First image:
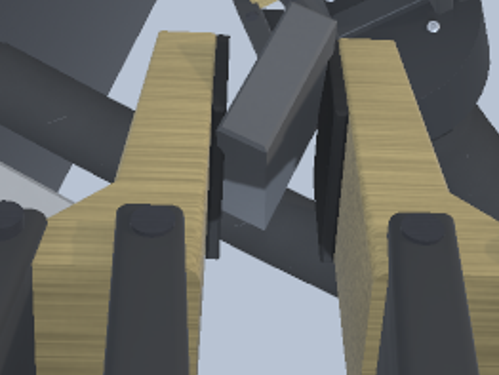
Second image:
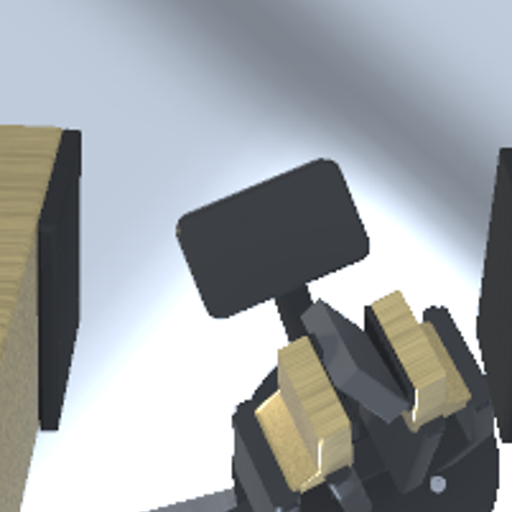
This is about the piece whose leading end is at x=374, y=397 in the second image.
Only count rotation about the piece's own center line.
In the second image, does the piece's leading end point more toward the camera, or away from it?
Toward
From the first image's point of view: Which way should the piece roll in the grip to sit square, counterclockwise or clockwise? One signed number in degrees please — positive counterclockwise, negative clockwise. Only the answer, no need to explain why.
25.5
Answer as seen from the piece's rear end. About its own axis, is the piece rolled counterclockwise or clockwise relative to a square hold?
Clockwise
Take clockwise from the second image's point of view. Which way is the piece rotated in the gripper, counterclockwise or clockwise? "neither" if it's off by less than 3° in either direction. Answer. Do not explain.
Counterclockwise
